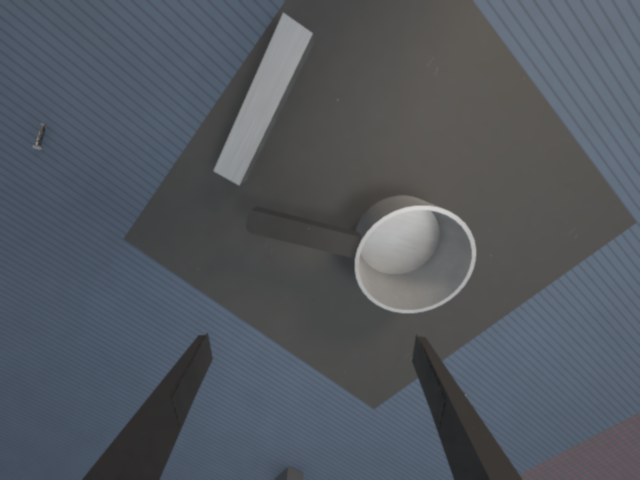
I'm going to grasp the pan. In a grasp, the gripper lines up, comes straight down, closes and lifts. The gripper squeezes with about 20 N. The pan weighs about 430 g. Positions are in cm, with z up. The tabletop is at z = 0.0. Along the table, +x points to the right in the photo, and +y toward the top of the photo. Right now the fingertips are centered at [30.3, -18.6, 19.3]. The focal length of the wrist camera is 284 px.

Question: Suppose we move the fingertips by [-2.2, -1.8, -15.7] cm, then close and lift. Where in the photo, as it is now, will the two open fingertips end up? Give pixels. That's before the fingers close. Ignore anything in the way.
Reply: [248, 249] and [345, 249]

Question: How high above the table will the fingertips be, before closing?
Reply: 3.7 cm

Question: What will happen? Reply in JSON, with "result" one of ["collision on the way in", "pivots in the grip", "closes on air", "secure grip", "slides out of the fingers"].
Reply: {"result": "collision on the way in"}

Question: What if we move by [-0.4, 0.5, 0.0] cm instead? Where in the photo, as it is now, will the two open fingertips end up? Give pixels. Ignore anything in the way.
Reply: [201, 337] and [407, 338]

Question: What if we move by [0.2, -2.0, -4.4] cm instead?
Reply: [241, 321] and [393, 322]

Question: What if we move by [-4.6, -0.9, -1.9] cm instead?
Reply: [144, 334] and [320, 335]

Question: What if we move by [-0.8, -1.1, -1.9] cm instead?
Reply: [211, 336] and [386, 337]

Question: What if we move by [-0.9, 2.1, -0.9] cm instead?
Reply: [192, 299] and [394, 301]

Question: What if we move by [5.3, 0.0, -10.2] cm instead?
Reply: [320, 256] and [442, 257]
